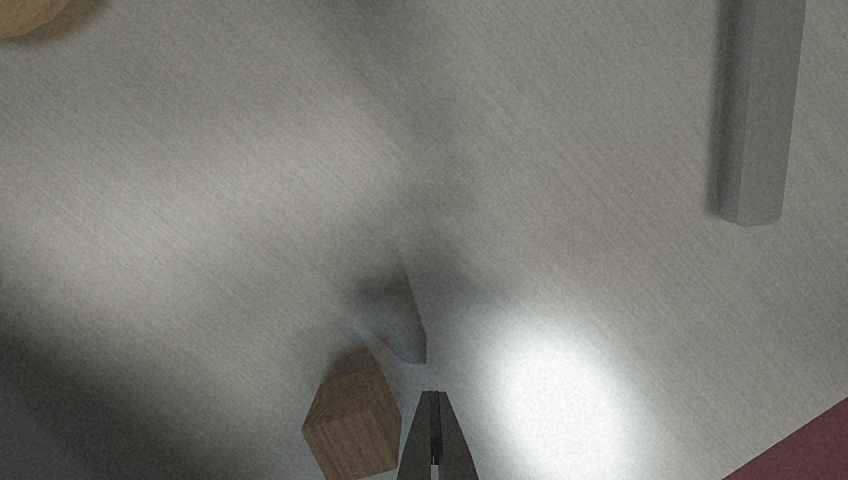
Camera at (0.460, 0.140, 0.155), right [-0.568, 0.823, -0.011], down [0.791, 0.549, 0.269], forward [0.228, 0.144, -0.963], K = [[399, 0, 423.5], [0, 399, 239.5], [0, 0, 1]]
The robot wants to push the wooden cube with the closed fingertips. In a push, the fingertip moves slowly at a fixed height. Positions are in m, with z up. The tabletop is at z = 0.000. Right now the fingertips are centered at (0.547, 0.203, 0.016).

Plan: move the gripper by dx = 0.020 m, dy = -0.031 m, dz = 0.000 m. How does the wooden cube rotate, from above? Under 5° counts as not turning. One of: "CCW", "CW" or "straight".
CCW
